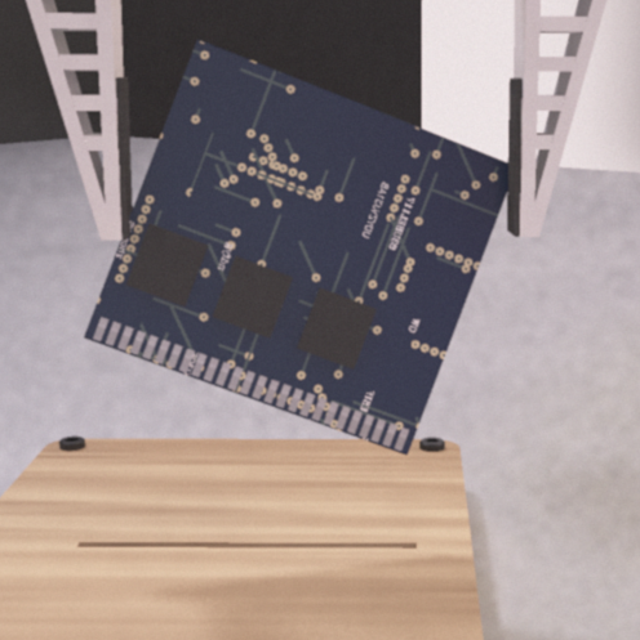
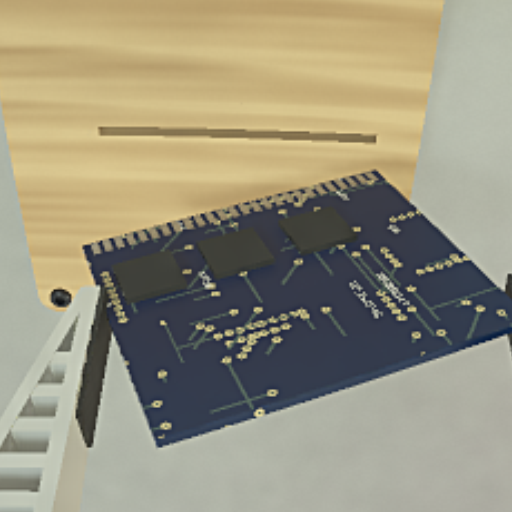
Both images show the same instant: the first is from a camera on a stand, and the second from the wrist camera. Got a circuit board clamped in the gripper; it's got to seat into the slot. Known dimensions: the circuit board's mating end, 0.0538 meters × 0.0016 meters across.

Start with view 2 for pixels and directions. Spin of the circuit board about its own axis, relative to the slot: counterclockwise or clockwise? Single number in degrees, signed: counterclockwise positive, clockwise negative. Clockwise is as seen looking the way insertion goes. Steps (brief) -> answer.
Across its leading end, its midline runs from (86, 248) to (371, 173)
Matched to the slot, that would run from (84, 236) to (371, 184)
So it's rolled about 5° counterclockwise
=> 5
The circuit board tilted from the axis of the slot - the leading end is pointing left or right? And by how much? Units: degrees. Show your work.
Leading end at (234, 208)
30 mm back along its center line: (300, 301)
If it were straight, that would be at (226, 340)
The difference has a component of 70.2 px right
At about 6.82 px/mm, that's 70.2 / 6.82 = 10.3 mm
Its rear end leans asin(10.3 / 30) = 20° that way, so its leading end points left
=> Left, 20°
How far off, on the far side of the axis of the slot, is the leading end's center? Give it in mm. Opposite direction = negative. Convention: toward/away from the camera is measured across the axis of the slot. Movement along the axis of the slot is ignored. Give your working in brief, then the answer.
View 2: leading end at (234, 208), slot at (237, 133)
View 1: leading end at (248, 397), slot at (247, 545)
Let g be the gap along the axis, d the offset away from view 2's camera, and s the offset to the right in view 2
s ≈ 0.4 mm
In view 2 it looks 12.9 mm out along the axis: 0.58 g + 0.81 d = 12.9
In view 1 it looks 22.9 mm out along the axis: 0.92 g - 0.38 d - 0.07 s = 22.9
Solving: g = 24.3 mm, d = -1.5 mm
=> -1.5
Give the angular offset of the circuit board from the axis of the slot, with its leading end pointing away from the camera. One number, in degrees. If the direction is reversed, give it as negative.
14
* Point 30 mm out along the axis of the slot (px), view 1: (242, 364)
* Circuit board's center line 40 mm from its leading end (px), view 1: (338, 160)
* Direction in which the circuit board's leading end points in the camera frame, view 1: [-0.35, 0.94, -0.01]
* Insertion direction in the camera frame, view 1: [0.00, 0.98, 0.21]
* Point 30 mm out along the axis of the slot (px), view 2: (230, 237)
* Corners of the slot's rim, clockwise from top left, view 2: (99, 126), (375, 134), (374, 143), (100, 135)
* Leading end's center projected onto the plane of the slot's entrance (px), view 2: (239, 127)
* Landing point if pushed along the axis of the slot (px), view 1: (251, 541)
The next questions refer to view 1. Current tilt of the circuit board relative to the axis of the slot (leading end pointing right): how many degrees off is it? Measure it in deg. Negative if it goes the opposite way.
-22
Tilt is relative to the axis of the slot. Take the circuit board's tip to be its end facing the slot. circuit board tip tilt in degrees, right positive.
-22
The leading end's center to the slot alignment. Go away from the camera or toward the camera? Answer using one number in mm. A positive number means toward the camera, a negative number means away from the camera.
1.4
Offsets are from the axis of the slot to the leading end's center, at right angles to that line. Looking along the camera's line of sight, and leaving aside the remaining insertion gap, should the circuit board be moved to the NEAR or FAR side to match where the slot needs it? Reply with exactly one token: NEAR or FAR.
NEAR
